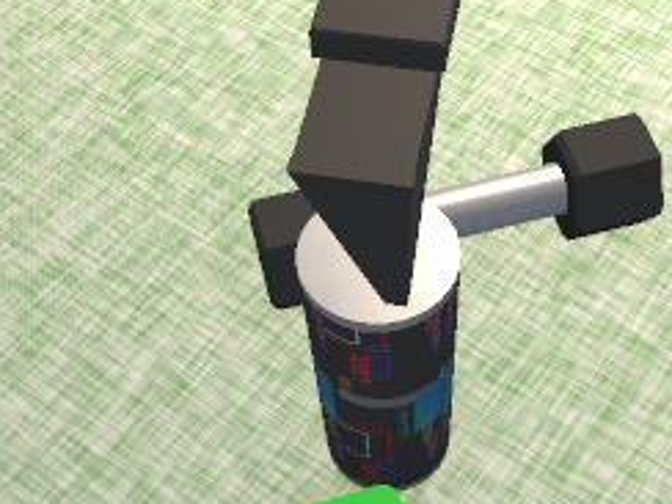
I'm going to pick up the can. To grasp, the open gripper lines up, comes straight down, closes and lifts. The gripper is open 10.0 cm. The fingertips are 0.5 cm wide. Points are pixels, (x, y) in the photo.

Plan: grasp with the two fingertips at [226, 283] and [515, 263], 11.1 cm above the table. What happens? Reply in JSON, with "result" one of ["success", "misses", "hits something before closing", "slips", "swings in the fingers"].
{"result": "success"}
